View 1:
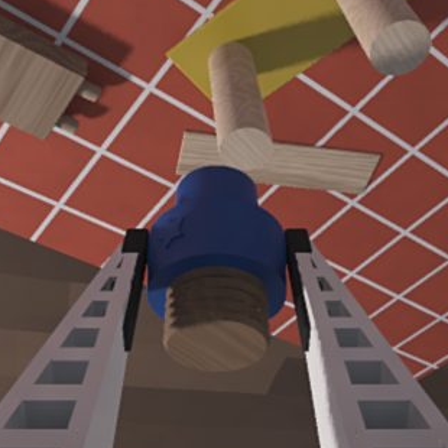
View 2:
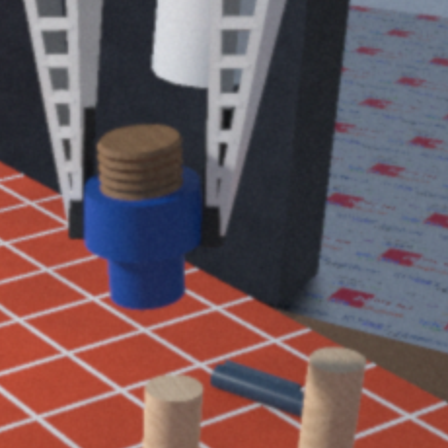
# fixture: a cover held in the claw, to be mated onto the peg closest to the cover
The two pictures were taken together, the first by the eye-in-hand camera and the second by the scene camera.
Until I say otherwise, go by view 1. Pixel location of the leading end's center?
(216, 194)
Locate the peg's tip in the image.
(245, 150)
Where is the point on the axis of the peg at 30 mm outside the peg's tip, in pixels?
(257, 213)
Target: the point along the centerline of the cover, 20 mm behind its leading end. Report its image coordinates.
(216, 249)
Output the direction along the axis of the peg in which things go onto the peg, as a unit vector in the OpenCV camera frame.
[-0.07, -0.63, 0.77]
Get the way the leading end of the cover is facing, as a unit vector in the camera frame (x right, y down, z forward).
[0.00, -0.68, 0.74]
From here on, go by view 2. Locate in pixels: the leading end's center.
(147, 293)
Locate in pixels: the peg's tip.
(174, 387)
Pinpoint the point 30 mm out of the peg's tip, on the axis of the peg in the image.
(178, 299)
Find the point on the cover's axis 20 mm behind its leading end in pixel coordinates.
(144, 231)
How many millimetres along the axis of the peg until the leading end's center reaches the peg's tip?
27.6 mm
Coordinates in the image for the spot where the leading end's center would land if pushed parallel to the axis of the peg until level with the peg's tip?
(145, 373)
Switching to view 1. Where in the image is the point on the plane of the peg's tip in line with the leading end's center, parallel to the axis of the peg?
(211, 136)
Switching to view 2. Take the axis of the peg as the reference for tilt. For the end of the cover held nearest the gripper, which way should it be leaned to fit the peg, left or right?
right
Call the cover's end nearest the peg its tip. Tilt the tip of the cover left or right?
Left
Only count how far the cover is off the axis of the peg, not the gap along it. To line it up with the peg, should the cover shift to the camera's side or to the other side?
the camera's side
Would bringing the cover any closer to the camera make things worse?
No
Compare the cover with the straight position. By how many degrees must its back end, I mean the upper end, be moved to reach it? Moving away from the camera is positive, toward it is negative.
+2°
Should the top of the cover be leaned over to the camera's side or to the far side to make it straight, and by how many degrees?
To the far side, 2 degrees.
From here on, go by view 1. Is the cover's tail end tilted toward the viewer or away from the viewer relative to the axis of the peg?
away
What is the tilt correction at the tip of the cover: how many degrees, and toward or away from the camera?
3° away from the camera
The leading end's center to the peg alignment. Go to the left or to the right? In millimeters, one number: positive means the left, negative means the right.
-10.8
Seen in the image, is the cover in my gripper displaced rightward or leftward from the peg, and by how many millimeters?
Leftward, 10.8 mm
